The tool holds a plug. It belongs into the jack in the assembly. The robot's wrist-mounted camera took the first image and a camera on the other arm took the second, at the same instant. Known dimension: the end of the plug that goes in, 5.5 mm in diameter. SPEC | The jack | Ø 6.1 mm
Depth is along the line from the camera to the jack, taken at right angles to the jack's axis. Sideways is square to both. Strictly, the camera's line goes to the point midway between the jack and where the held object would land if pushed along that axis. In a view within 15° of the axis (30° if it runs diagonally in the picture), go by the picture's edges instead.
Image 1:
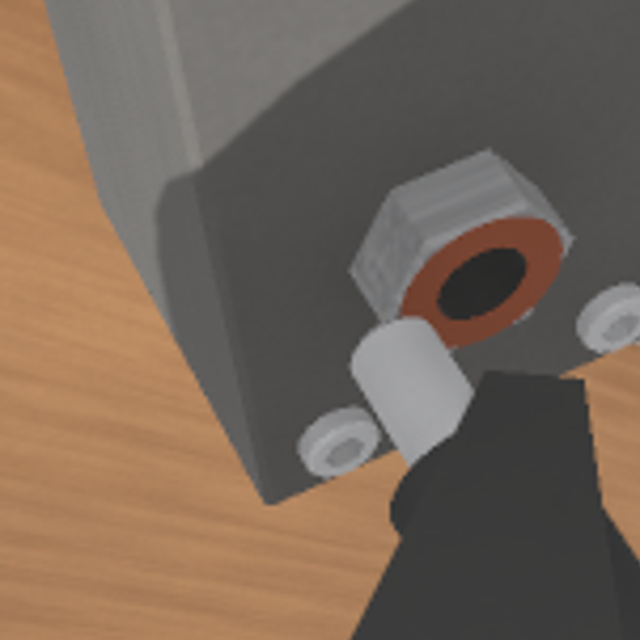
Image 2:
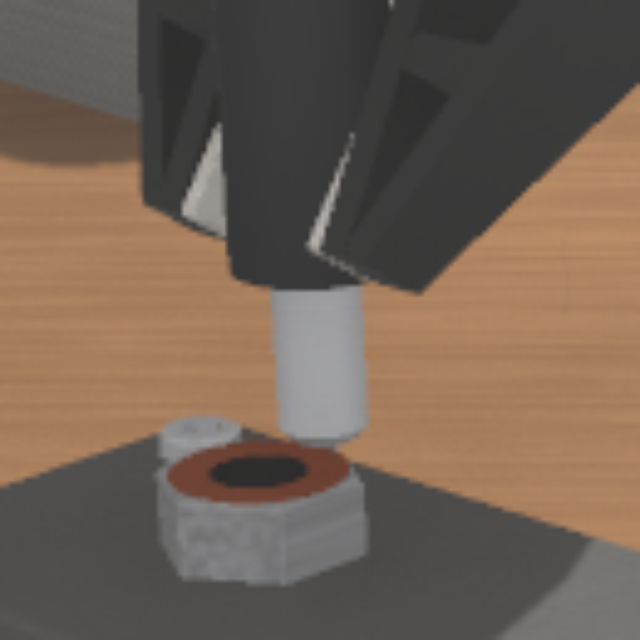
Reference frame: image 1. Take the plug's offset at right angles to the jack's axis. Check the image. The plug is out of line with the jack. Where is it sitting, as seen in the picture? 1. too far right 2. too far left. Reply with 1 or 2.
2
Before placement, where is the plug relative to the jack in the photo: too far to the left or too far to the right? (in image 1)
It's too far to the left.
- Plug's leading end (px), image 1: (386, 341)
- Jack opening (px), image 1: (482, 283)
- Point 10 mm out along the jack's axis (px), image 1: (564, 403)
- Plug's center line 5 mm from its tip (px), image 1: (424, 401)
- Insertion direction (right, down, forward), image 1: [-0.45, -0.67, 0.58]
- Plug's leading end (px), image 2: (324, 436)
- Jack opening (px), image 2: (258, 471)
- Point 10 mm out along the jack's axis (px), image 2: (249, 312)
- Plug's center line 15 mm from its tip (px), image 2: (311, 201)
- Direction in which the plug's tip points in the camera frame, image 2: [0.07, 0.95, 0.29]
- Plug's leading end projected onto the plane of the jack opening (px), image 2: (324, 439)
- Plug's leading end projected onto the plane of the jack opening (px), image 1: (385, 339)
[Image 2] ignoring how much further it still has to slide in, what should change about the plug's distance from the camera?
make it closer
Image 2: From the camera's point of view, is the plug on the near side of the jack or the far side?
The far side.
